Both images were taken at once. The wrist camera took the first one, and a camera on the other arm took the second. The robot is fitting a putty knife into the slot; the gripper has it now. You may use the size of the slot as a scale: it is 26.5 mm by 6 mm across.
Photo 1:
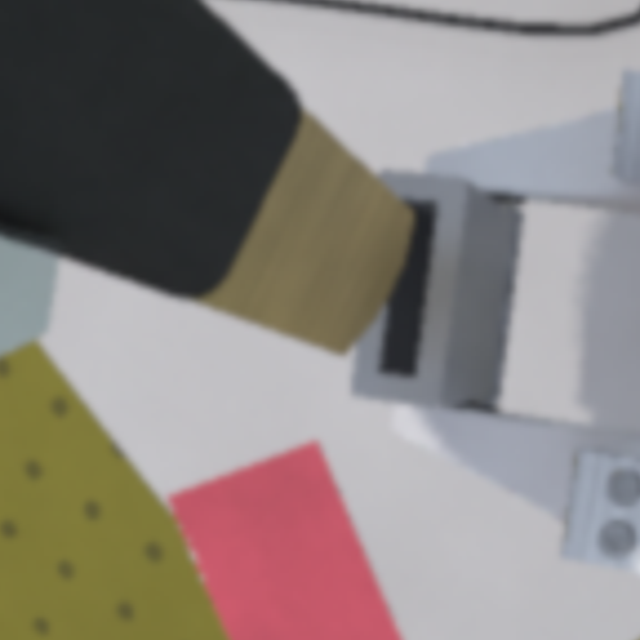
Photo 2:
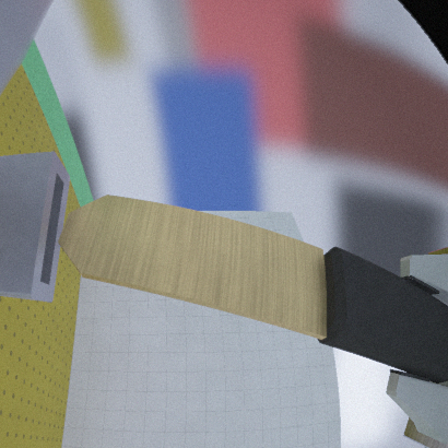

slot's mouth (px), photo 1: (408, 287)
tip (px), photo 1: (386, 290)
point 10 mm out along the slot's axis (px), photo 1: (390, 283)
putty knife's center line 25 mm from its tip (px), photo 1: (337, 259)
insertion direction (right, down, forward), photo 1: [0.28, -0.01, 0.96]
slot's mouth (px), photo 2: (52, 227)
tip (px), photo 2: (64, 228)
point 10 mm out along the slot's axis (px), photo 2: (94, 229)
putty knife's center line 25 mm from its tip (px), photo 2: (168, 247)
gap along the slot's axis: 1.8 mm
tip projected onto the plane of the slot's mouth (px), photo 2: (57, 227)
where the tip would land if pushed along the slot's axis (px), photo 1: (390, 291)
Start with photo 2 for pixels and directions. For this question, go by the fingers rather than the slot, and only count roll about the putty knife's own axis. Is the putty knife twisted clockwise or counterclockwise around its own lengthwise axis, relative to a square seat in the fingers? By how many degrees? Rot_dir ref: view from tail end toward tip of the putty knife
18 degrees clockwise
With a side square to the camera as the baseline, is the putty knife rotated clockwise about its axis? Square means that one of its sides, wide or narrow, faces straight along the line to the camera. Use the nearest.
yes
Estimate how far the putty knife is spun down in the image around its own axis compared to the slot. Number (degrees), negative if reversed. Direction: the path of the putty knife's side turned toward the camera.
-18
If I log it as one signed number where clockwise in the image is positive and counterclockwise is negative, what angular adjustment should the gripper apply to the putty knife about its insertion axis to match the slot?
-18°
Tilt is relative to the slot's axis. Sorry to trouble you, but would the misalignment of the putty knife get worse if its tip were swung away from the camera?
Yes
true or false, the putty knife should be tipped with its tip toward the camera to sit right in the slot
true
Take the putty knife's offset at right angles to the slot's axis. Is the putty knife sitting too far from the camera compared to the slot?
Yes
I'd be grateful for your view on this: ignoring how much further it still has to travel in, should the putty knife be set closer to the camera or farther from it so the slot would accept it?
closer
